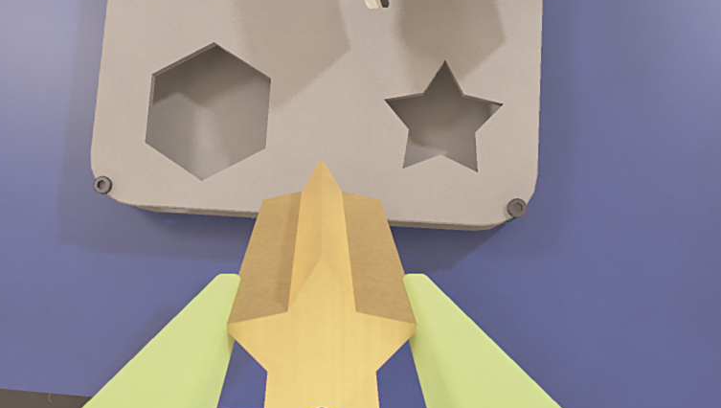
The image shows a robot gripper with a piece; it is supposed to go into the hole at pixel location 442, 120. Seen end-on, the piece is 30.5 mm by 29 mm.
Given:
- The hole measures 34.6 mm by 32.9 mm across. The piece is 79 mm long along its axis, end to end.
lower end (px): [321, 217]
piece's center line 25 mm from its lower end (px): [321, 247]
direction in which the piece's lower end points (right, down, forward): [0.00, -0.22, 0.98]
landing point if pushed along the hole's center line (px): [329, 223]
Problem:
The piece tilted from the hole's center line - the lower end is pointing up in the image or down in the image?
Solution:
up
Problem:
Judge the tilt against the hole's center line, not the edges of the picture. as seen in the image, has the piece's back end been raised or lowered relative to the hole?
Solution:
it's been lowered.
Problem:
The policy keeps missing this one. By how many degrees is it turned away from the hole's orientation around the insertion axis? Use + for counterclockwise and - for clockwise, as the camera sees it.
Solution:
3°
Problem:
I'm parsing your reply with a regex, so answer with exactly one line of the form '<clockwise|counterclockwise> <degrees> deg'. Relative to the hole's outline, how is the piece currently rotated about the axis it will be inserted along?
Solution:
counterclockwise 3 deg
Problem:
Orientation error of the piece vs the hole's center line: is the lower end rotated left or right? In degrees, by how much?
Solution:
6° left
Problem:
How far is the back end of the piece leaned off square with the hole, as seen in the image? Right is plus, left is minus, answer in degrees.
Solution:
6°
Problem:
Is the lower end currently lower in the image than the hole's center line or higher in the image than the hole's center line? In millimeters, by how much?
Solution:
29.7 mm lower
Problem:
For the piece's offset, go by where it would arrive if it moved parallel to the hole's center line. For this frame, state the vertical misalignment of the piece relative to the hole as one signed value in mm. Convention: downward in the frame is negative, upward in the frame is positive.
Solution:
-29.7 mm
